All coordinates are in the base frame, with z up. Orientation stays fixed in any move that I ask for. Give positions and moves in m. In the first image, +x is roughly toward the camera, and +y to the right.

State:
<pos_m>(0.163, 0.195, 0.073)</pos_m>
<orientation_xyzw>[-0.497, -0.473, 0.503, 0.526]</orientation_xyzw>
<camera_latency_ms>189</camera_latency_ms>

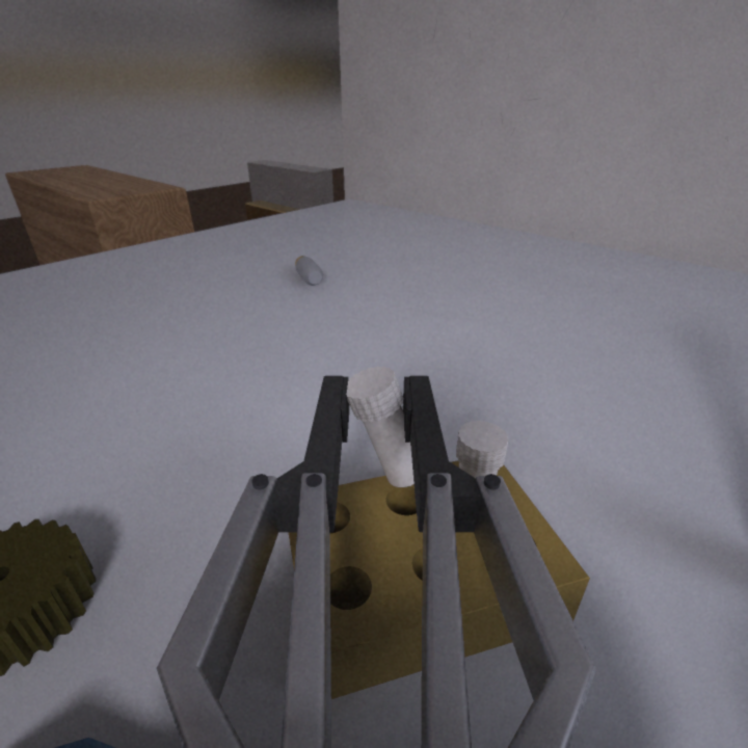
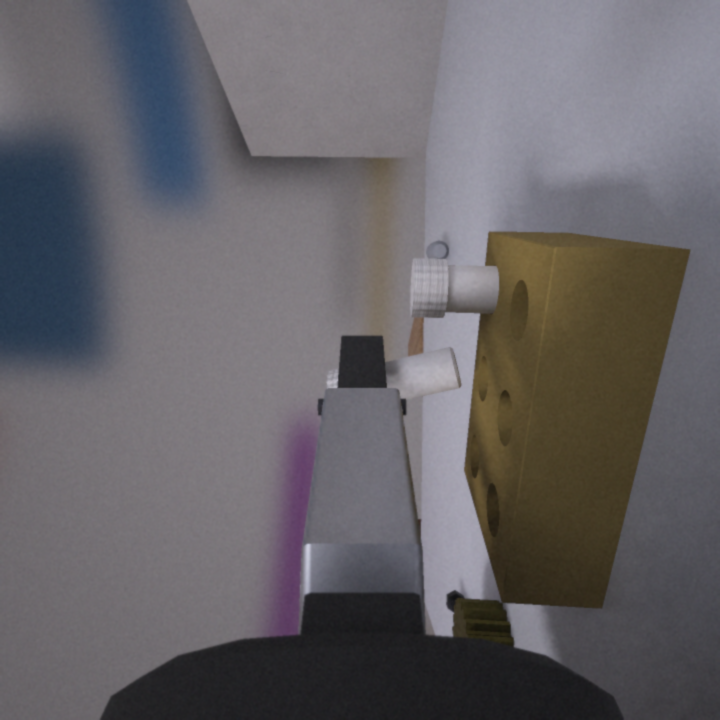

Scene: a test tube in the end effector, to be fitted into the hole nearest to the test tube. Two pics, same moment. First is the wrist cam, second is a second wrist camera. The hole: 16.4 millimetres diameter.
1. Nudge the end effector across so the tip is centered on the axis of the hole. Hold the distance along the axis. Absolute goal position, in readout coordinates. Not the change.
(0.169, 0.194, 0.073)
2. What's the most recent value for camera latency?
189 ms
